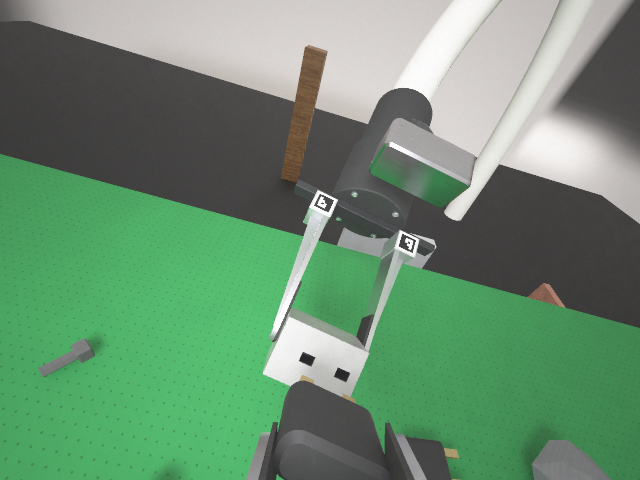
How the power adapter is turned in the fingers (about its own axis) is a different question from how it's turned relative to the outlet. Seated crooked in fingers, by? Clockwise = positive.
+24°
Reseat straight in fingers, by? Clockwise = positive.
-24°
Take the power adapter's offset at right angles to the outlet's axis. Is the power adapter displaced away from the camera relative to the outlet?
Yes
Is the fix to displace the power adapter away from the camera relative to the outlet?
No
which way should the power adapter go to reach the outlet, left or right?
right
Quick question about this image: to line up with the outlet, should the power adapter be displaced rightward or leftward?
It should be displaced rightward.
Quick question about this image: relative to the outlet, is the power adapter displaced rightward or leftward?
It's displaced leftward.
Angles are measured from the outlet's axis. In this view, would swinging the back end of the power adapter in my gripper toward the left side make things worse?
Yes
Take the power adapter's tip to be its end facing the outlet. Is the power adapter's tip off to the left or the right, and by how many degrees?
The right, 5°
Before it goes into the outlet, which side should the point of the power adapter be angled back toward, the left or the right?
It should be angled back toward the left.
